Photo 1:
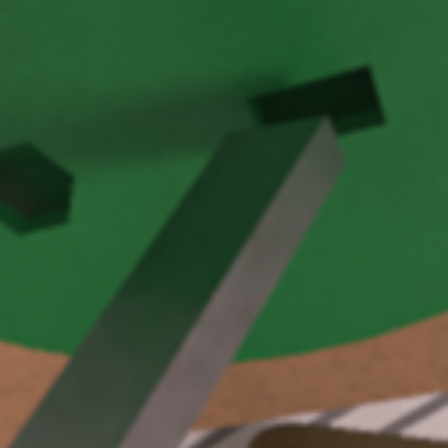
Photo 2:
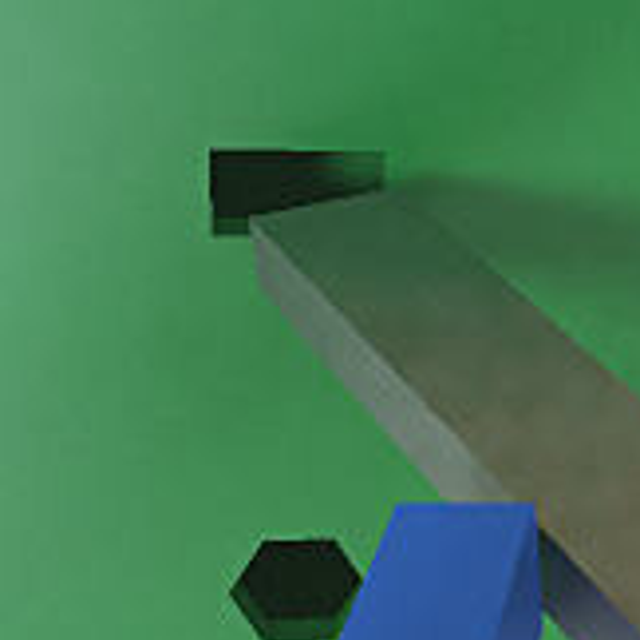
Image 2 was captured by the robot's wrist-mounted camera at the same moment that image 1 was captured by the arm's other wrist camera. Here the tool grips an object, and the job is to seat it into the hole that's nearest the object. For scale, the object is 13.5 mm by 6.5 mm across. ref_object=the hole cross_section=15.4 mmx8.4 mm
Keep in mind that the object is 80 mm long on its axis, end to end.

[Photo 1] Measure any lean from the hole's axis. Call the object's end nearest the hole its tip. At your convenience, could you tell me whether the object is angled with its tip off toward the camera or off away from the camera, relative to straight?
Toward
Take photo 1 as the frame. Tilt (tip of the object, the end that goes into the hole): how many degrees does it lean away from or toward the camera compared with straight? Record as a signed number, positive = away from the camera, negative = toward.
-10°
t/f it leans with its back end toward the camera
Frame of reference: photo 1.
false
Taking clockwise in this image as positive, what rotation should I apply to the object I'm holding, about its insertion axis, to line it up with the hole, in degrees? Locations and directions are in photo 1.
+6°
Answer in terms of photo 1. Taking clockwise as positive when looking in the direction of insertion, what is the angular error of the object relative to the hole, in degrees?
-6°
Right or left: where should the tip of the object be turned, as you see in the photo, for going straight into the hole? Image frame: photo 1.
left
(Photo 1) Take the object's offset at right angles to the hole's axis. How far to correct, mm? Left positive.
-3.1 mm
